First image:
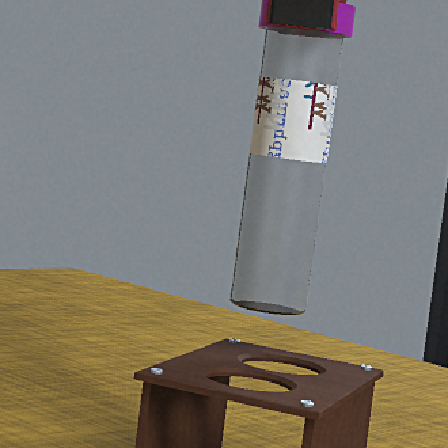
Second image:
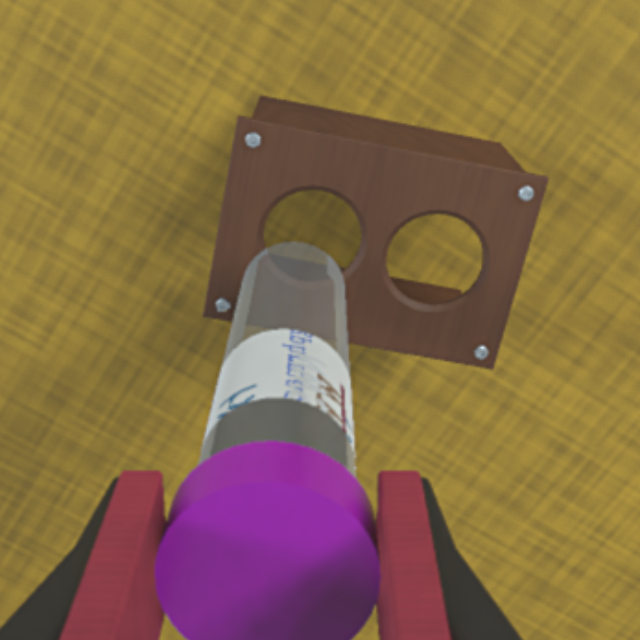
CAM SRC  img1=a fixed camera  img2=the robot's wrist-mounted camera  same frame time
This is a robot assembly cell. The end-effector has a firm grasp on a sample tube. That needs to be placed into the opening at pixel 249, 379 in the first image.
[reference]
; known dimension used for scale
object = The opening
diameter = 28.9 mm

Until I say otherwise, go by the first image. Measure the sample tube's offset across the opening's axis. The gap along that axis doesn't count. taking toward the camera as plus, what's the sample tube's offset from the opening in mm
-41 mm
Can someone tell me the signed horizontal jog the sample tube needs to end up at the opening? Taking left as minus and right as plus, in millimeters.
-3 mm
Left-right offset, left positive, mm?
-3 mm
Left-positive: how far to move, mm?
3 mm
